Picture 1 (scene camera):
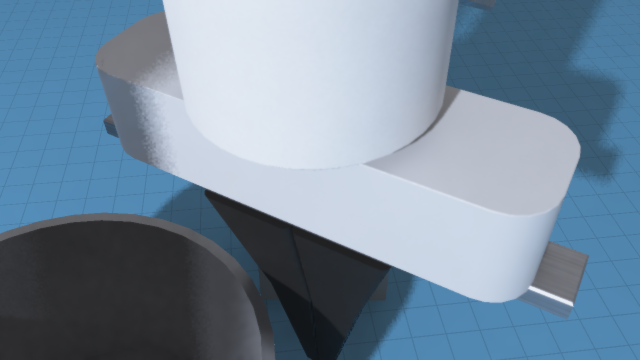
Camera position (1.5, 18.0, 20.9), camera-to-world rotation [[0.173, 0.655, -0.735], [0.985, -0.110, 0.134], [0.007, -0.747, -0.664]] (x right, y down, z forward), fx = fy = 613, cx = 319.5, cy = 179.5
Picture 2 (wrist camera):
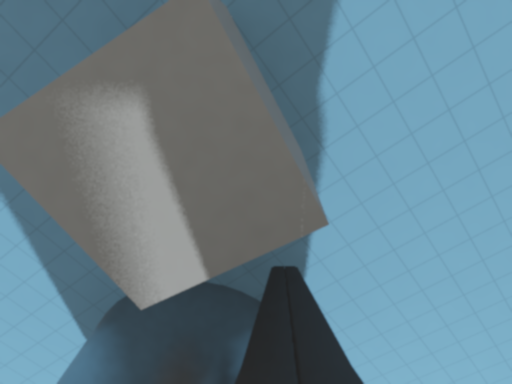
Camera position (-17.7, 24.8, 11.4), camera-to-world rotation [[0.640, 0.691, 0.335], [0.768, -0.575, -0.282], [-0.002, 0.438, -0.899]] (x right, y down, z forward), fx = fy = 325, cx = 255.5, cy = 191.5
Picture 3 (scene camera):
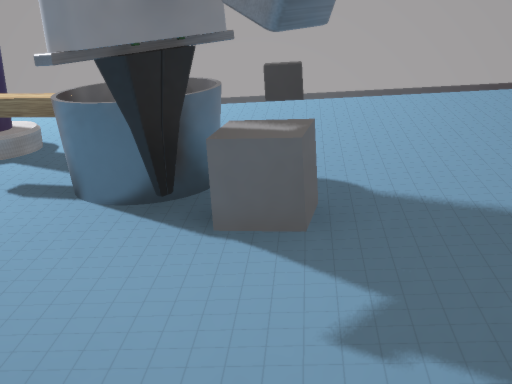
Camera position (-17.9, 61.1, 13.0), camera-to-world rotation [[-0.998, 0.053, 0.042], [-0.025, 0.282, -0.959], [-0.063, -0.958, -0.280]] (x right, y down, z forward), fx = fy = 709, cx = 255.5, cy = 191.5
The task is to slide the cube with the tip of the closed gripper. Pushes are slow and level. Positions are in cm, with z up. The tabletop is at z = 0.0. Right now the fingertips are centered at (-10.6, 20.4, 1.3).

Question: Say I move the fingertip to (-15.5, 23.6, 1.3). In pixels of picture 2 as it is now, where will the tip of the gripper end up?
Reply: (270, 119)

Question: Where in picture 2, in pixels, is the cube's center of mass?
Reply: (187, 144)

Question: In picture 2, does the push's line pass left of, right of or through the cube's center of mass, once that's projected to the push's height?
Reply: Right of it

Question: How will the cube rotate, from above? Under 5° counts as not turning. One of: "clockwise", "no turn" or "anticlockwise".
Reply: anticlockwise
